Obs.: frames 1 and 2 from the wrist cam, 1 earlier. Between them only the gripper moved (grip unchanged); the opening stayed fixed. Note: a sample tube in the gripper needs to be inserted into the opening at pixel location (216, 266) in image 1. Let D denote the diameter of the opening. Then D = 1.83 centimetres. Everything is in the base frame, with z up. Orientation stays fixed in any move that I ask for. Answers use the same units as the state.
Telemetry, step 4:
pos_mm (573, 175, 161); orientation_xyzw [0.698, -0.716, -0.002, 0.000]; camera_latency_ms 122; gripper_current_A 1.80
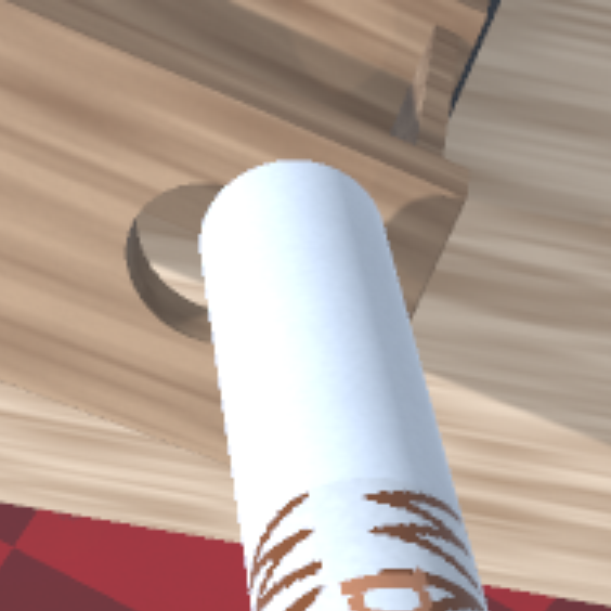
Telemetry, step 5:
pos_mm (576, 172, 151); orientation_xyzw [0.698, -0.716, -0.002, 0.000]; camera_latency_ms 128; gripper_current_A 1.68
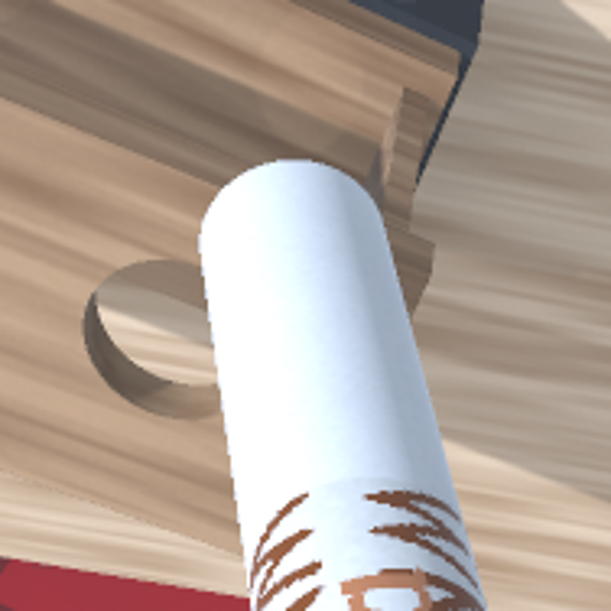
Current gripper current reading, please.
1.68 A
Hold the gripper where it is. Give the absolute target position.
(576, 172, 151)
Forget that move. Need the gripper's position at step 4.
(573, 175, 161)
